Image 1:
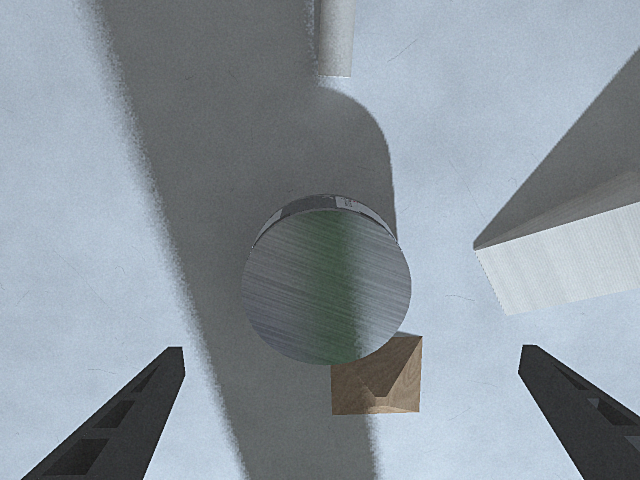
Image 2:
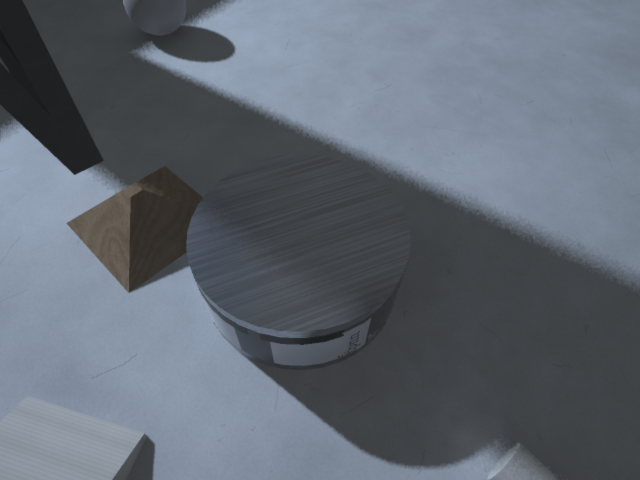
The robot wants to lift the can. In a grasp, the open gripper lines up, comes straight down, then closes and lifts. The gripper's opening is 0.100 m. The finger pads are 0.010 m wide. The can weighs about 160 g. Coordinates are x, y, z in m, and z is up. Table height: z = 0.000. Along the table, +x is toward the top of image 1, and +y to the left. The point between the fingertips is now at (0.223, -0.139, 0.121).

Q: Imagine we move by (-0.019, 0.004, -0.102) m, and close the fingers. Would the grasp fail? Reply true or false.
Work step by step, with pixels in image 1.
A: Open fingertips: (235, 279) and (423, 279)
Their height above the table: 0.019 m
Way in: clear.
The fingers overlap it by 0.016 m from their tips.
Width at the pads: 0.084 m
Once gripped, the pads press on it head-on.
Weight: about 160 g
Center of mass: (325, 278), 0.001 m horizontally from the middle of where it's gripped
The pads can hold that.
Answer: false

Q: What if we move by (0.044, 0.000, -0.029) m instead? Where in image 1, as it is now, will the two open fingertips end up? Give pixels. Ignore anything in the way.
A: (196, 194) and (500, 193)

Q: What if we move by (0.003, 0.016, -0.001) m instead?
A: (129, 348) and (465, 346)

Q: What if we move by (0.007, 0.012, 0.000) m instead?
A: (141, 340) and (484, 339)

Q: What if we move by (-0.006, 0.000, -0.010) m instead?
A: (194, 358) and (504, 357)

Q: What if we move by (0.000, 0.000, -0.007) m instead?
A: (190, 346) and (509, 345)

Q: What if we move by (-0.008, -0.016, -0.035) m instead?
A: (255, 324) and (517, 323)

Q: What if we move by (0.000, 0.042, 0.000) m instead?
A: (43, 361) and (380, 359)
